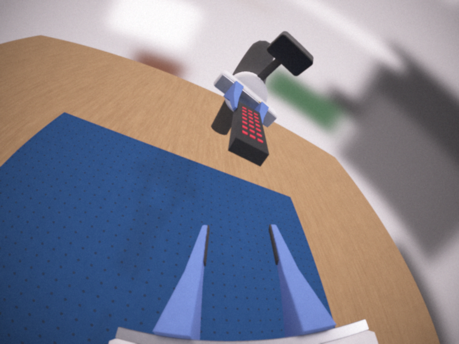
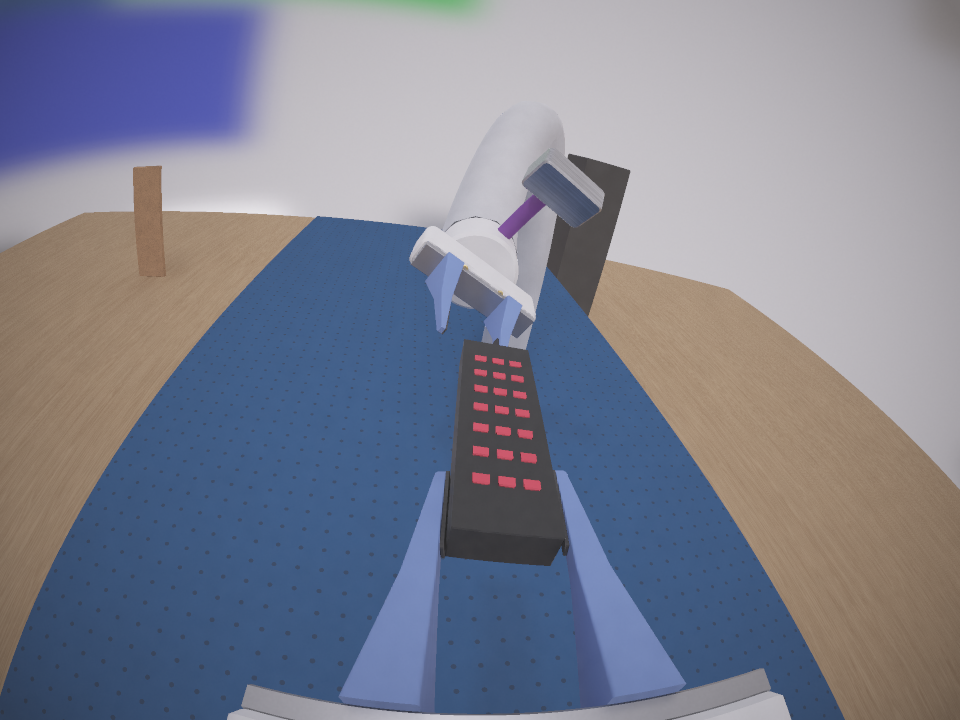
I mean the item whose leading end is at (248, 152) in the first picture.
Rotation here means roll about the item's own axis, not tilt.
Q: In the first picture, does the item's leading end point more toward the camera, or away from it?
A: Toward

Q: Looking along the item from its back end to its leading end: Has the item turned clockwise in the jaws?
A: Yes

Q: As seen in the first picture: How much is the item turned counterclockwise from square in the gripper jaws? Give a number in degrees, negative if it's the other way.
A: 11

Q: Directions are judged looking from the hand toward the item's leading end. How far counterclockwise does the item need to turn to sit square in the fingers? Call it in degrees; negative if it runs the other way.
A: 11
